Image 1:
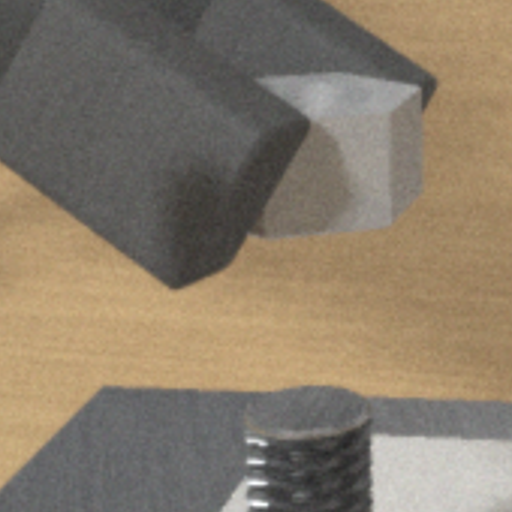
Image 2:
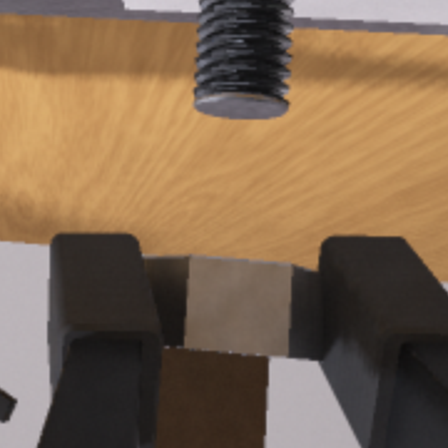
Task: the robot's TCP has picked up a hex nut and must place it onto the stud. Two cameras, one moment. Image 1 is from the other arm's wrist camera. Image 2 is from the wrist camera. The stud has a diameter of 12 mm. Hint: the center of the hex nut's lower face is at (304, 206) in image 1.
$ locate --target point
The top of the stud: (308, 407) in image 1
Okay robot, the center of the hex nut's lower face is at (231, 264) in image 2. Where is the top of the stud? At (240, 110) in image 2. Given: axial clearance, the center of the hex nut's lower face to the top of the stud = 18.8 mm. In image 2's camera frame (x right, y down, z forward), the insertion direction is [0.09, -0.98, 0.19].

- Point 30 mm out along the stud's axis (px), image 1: (302, 85)
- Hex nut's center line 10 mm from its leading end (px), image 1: (303, 98)
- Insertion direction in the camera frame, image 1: [0.00, 0.99, 0.10]
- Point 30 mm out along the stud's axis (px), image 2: (225, 360)
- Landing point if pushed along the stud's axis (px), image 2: (240, 110)
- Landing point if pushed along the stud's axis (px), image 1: (308, 407)

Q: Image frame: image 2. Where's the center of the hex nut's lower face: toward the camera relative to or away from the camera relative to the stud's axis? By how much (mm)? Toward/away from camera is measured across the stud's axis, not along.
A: 0.0 mm
